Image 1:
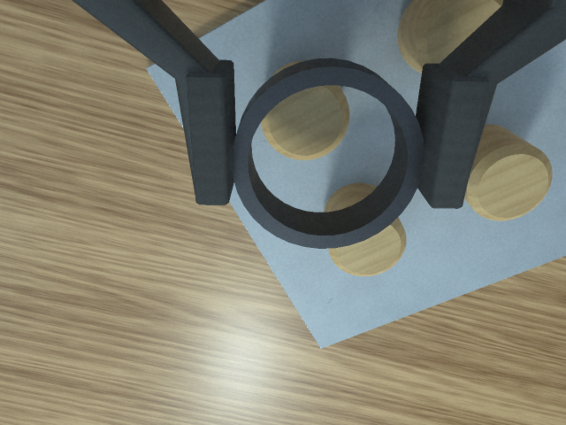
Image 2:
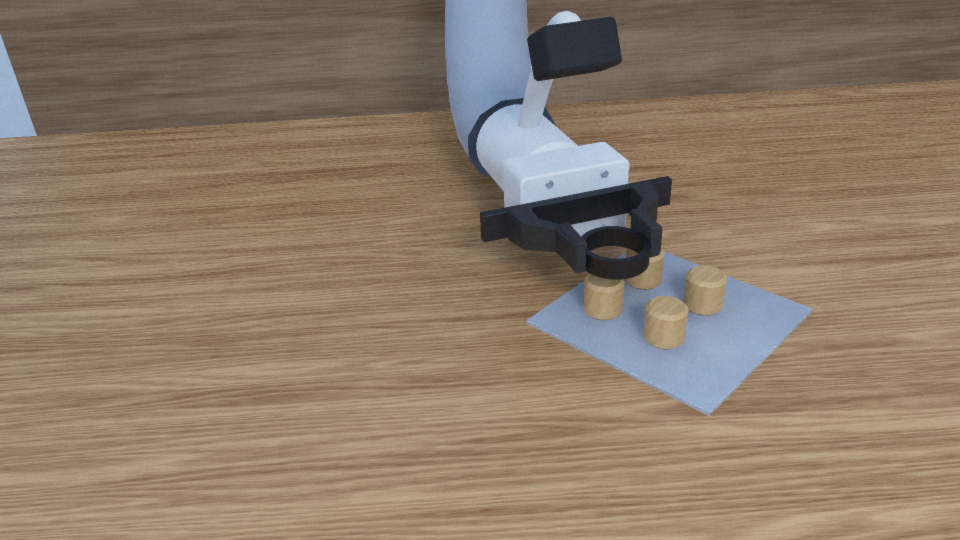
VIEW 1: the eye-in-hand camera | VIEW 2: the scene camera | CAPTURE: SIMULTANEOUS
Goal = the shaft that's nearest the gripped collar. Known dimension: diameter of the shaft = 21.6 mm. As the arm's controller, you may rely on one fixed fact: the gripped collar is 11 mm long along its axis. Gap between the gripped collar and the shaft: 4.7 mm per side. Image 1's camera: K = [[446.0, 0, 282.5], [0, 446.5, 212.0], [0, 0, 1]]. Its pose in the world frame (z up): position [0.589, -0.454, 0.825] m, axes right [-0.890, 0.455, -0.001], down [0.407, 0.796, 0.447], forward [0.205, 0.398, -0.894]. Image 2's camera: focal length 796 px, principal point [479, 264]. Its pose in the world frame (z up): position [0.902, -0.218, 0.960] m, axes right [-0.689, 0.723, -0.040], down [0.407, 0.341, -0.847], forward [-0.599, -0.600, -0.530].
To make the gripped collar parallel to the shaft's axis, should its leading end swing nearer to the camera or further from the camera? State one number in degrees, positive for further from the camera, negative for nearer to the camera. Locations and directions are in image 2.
0
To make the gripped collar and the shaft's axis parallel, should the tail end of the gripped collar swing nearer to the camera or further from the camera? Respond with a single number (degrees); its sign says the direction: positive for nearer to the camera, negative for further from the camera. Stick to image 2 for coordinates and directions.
0
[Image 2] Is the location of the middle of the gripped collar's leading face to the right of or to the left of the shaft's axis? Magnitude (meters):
right, 0.0044 m
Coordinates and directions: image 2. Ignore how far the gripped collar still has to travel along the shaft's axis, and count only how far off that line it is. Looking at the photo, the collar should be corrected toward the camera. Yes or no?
No
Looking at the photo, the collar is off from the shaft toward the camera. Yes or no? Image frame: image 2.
Yes
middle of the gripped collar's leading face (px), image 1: [323, 148]
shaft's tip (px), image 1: [305, 120]
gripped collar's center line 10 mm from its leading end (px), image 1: [327, 164]
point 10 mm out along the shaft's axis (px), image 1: [307, 132]
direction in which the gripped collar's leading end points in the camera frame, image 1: [0.00, -0.45, 0.89]
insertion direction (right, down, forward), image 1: [0.00, -0.45, 0.89]
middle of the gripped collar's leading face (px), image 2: [613, 260]
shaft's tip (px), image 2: [604, 278]
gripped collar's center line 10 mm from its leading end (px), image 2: [614, 244]
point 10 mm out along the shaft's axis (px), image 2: [605, 262]
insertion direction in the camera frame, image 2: [0.04, 0.85, 0.53]
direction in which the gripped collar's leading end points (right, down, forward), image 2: [0.04, 0.85, 0.53]
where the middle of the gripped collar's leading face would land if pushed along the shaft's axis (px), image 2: [612, 279]
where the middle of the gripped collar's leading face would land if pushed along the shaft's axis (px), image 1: [319, 132]
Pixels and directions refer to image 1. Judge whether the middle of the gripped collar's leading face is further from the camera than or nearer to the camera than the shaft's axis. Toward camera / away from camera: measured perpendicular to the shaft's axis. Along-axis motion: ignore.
further
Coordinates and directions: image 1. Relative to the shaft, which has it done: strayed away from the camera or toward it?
away
